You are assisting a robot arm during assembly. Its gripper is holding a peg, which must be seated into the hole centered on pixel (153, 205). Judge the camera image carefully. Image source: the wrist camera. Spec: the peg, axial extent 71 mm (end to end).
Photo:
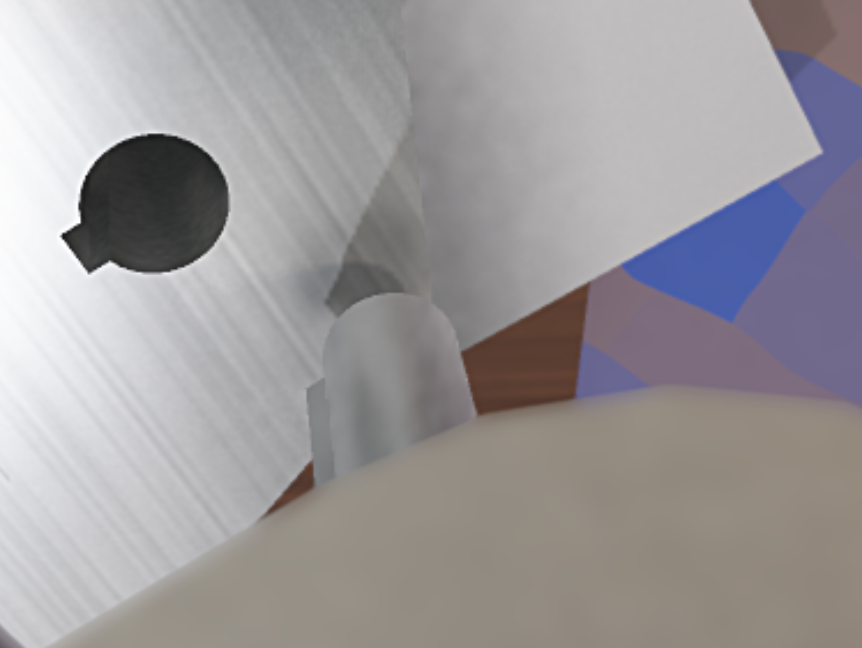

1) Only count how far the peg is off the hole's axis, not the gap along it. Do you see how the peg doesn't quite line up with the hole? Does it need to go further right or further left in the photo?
It needs to go further left.

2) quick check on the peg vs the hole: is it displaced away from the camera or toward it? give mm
away from the camera, 13.3 mm

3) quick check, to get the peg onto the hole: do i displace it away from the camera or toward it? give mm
toward the camera, 13.3 mm

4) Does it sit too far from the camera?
Yes.

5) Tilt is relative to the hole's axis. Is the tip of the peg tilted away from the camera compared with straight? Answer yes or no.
yes

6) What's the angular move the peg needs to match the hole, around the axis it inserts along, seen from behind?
3 degrees clockwise

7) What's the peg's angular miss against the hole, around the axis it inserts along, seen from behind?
3 degrees counterclockwise

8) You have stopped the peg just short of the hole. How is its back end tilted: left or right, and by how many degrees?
Left, 2°
